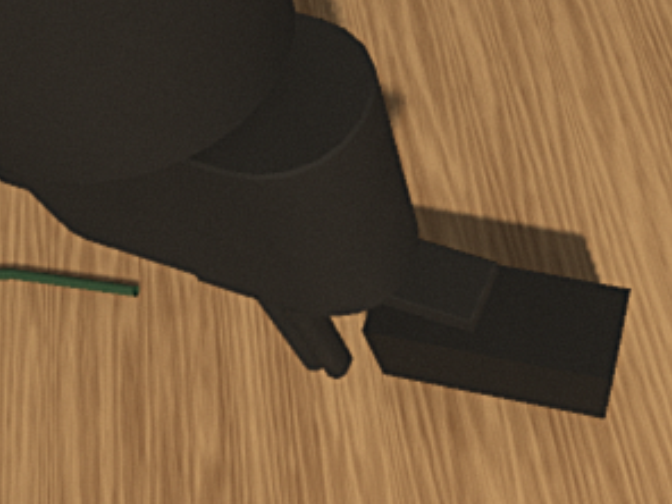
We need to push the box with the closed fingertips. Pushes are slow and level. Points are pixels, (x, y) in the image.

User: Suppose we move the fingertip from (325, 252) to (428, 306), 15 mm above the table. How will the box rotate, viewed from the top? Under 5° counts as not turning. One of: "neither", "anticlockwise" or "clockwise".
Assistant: neither
